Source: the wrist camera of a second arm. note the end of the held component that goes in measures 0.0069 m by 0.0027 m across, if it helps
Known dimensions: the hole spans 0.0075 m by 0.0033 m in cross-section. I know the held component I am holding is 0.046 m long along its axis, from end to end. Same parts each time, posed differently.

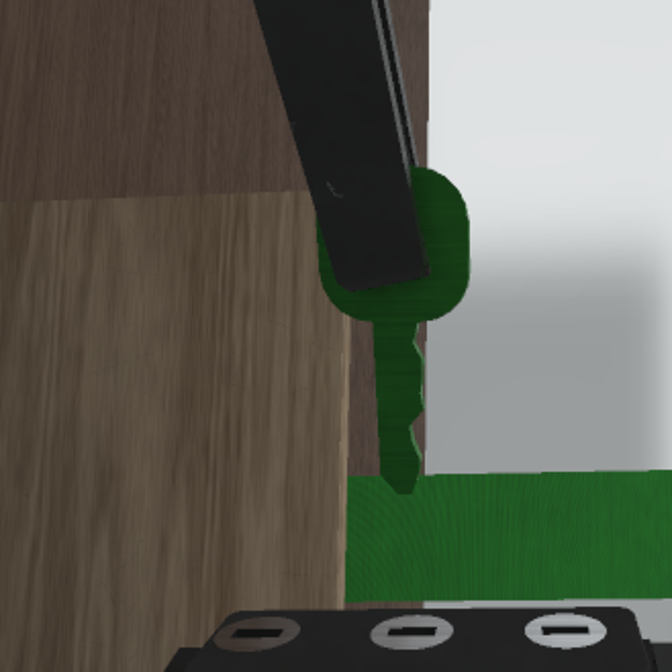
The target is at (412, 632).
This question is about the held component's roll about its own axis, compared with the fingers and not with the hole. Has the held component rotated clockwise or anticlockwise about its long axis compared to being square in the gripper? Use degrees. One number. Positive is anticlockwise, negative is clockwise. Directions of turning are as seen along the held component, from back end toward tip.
0

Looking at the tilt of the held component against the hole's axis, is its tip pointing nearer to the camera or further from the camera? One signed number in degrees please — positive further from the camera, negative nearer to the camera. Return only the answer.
0

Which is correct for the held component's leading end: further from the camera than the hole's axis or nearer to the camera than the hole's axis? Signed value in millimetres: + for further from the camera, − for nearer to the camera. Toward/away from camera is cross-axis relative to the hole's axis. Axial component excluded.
0.0

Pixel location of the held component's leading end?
(405, 491)

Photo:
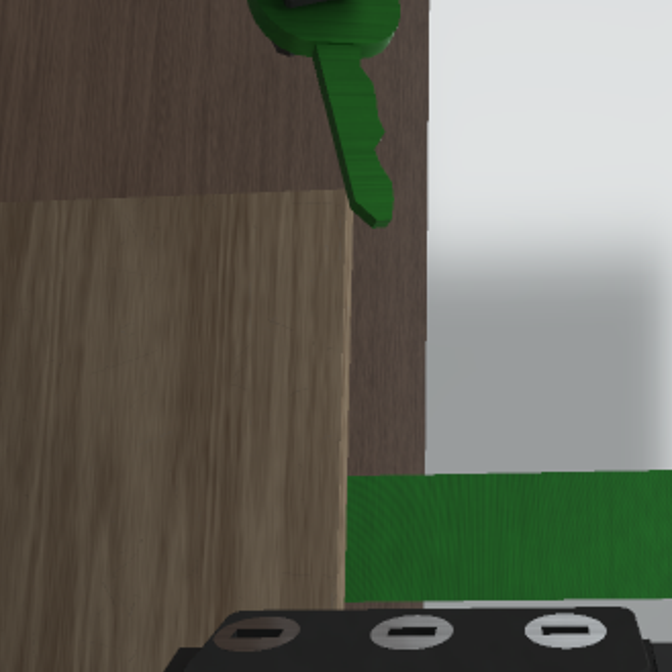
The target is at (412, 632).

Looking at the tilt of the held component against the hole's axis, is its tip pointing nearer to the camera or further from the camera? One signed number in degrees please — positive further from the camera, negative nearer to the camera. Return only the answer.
-19

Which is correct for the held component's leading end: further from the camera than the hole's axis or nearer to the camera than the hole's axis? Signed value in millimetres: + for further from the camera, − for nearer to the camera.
0.3

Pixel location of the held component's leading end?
(381, 224)

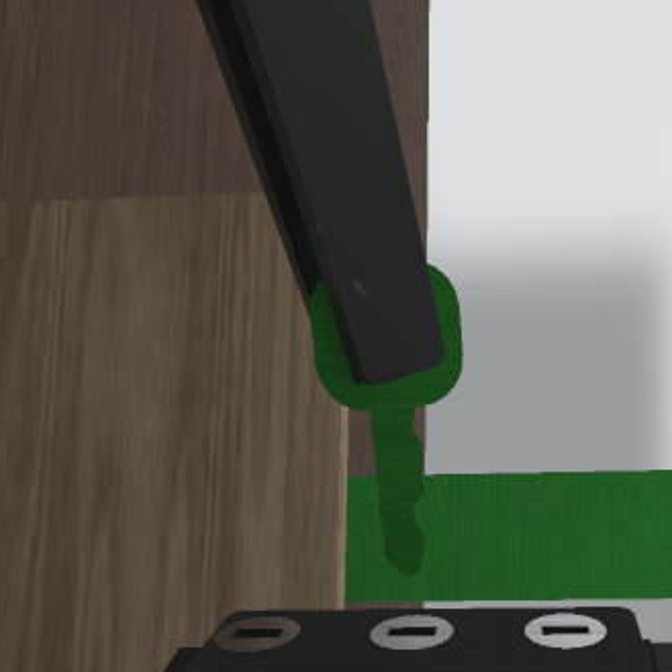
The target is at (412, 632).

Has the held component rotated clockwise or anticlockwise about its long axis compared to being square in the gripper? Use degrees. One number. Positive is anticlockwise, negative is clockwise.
-12

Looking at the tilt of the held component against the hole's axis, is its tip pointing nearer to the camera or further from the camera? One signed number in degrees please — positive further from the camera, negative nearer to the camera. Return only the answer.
-2

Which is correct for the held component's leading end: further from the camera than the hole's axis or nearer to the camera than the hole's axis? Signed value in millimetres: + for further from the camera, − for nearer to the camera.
-1.7

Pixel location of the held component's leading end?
(409, 572)

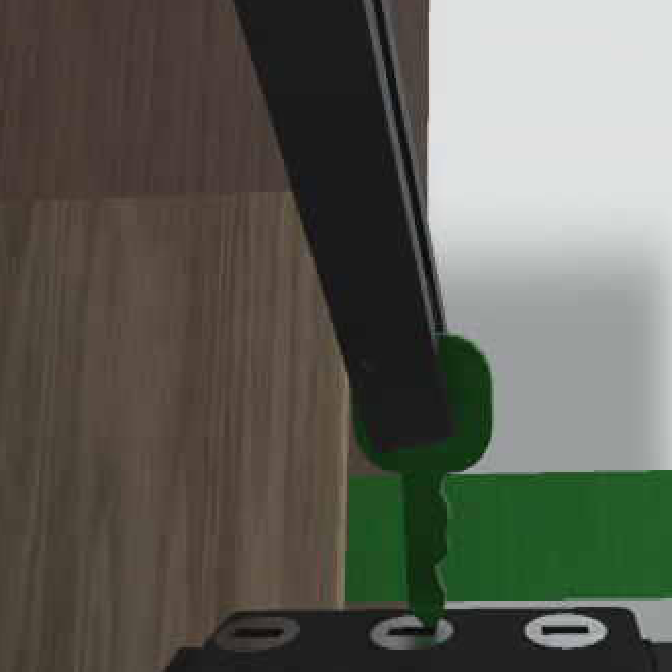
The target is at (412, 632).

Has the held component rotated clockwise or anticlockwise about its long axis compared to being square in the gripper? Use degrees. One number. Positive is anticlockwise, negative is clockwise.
0

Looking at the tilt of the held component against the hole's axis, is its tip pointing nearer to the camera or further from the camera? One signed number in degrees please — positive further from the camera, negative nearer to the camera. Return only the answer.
0

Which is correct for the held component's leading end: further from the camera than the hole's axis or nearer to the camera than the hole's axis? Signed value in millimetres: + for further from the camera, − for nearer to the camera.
2.6

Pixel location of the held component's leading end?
(431, 623)

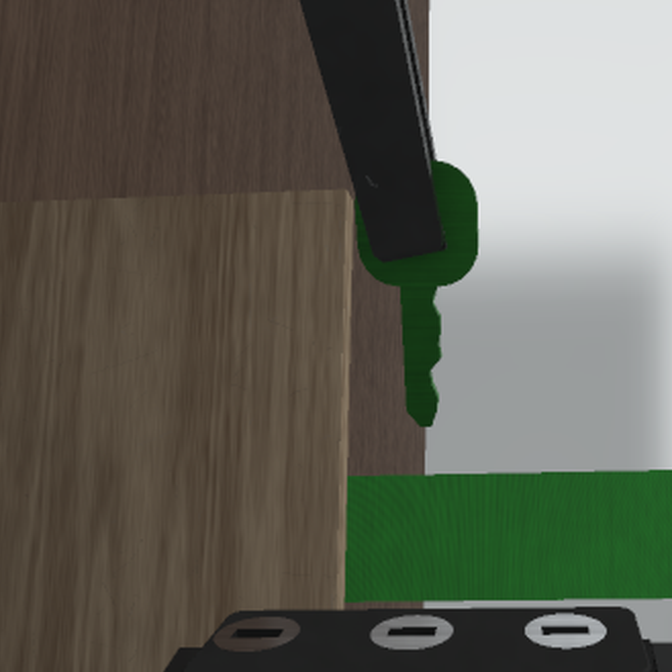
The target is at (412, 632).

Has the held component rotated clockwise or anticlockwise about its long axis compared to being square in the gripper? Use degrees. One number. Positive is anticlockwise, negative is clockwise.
0

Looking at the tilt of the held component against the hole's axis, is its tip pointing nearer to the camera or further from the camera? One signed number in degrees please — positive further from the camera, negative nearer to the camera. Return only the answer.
3

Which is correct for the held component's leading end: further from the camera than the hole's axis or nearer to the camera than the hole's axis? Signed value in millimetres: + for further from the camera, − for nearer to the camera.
32.1

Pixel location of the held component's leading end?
(426, 425)

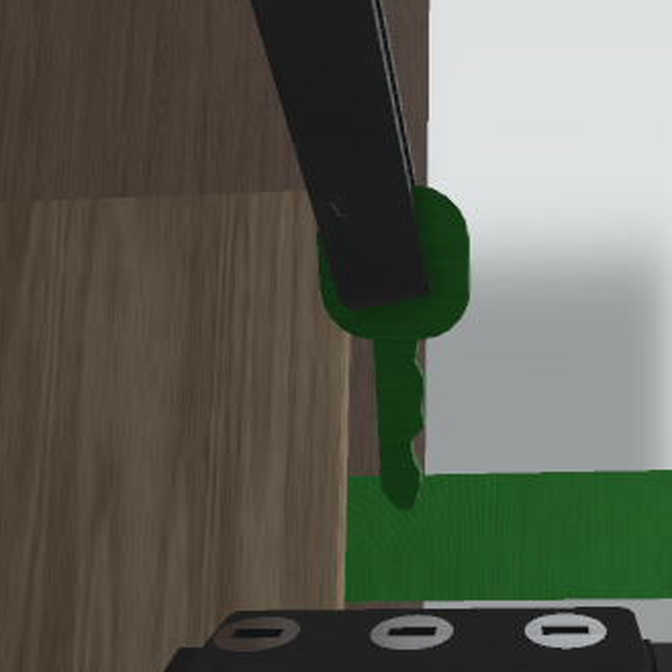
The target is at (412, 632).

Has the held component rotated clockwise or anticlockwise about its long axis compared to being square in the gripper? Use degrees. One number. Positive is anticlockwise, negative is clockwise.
-2

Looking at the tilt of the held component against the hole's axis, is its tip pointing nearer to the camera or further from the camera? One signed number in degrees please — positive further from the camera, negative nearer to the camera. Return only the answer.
0

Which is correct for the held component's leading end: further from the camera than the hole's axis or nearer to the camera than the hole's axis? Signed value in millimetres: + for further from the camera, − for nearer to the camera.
0.0

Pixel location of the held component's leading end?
(406, 507)

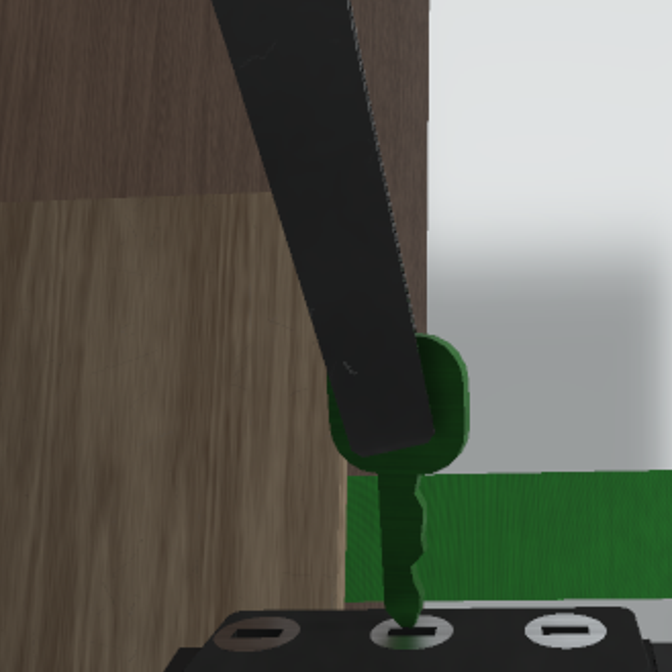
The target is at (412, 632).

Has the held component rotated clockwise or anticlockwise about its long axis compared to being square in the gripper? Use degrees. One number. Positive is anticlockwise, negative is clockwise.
-16

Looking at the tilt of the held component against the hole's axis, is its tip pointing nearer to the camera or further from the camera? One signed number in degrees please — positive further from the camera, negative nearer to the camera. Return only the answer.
0

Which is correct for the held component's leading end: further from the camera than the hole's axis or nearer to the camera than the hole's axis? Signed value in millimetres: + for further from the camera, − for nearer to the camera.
2.9

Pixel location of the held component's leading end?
(409, 624)

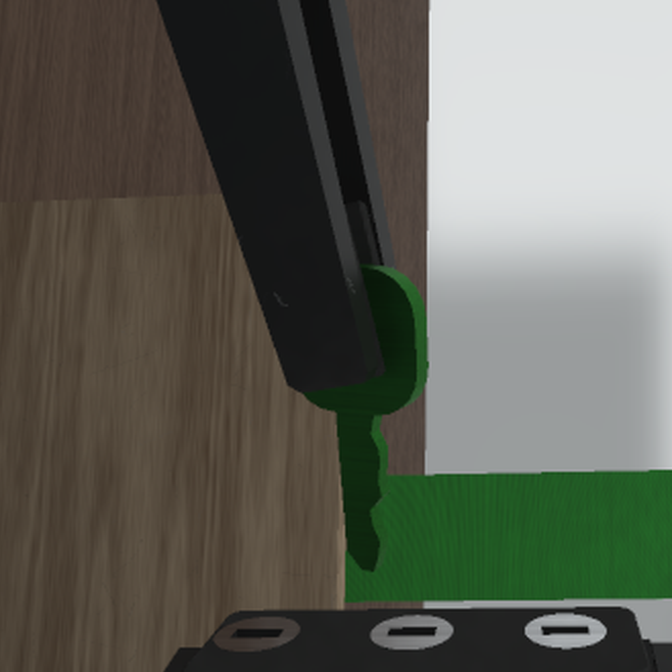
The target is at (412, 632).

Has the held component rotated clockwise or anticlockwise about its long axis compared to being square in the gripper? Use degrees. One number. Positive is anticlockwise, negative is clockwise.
-9

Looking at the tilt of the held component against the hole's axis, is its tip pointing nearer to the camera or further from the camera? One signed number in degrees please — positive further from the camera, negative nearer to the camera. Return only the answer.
5

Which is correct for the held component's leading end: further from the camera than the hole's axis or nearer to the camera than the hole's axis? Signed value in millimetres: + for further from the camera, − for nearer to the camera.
3.2

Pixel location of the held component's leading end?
(372, 567)
